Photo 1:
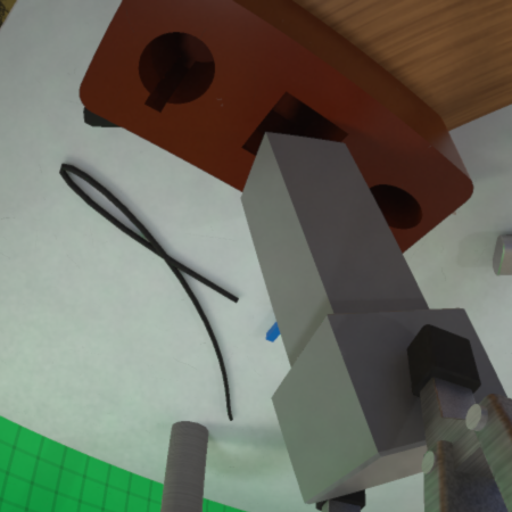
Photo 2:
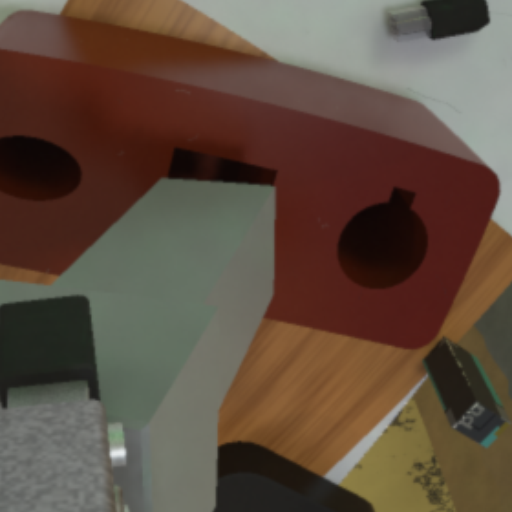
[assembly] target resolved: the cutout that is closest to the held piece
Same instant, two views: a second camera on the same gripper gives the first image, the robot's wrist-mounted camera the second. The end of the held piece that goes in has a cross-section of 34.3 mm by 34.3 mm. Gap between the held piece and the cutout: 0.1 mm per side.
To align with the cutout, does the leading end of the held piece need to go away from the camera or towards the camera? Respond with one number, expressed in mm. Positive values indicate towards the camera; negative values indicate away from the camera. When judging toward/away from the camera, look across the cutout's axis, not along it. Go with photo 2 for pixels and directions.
-1
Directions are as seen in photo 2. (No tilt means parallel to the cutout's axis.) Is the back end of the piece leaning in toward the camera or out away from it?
toward
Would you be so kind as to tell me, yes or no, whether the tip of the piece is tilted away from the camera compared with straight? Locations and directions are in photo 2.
Yes
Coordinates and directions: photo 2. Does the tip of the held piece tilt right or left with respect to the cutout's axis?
Right
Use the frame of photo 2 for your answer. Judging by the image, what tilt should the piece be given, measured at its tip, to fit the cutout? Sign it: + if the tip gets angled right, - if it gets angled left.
-19°
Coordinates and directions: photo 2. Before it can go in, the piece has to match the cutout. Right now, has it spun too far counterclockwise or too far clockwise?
counterclockwise
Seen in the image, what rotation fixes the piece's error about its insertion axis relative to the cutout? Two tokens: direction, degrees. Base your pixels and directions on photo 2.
clockwise 17
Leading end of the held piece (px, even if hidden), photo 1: (291, 169)
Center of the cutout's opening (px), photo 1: (294, 140)
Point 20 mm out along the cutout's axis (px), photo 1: (292, 162)
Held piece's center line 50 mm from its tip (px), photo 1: (328, 261)
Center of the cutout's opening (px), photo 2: (213, 206)
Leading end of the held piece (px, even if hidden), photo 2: (219, 235)
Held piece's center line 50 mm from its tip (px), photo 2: (165, 312)
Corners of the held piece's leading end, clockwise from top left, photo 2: (165, 180), (272, 187), (271, 290), (170, 278)
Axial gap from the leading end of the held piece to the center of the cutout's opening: 24 mm
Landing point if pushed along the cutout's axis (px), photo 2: (213, 203)
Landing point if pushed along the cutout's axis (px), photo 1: (293, 142)
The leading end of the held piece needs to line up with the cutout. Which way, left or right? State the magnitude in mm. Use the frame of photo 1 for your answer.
0 mm
